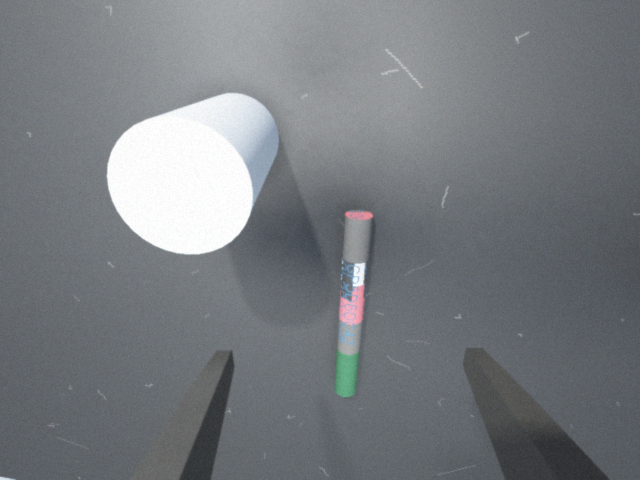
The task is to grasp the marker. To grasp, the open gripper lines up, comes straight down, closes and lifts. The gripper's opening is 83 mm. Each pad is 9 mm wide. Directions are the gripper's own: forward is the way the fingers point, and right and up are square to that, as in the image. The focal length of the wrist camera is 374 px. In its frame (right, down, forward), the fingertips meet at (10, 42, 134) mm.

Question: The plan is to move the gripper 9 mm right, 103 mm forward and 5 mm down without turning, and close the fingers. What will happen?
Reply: It's held firmly, and lifts cleanly.
